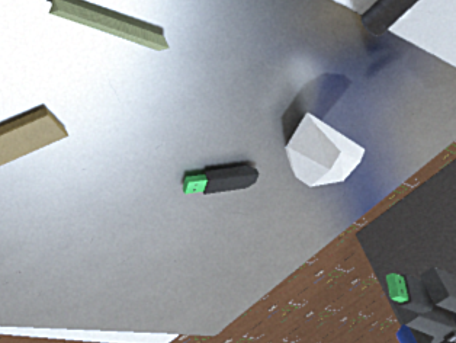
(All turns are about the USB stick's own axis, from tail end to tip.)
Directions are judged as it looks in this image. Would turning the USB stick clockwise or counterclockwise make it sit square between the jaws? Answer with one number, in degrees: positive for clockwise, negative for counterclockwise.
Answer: -16
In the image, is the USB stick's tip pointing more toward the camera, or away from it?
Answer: toward
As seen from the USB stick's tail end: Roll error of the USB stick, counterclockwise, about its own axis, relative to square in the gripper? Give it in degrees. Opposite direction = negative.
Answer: 16
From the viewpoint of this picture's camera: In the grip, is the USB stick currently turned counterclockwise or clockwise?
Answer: clockwise
